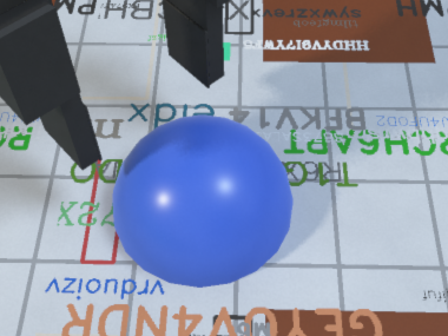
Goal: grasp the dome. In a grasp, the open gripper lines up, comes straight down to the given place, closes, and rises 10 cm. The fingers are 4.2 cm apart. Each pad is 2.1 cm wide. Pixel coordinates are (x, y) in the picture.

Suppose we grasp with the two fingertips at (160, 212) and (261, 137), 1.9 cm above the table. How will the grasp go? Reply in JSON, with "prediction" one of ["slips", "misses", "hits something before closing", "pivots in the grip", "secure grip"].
{"prediction": "hits something before closing"}
